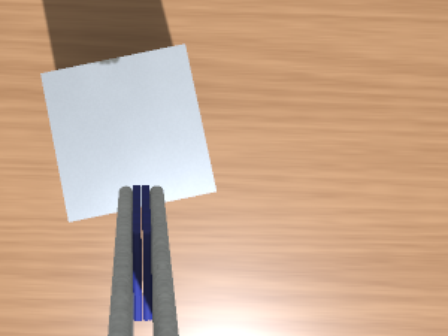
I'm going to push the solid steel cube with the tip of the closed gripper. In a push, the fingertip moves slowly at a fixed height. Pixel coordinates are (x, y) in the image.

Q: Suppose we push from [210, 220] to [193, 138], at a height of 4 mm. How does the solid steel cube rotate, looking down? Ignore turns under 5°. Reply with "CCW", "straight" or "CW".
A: CCW
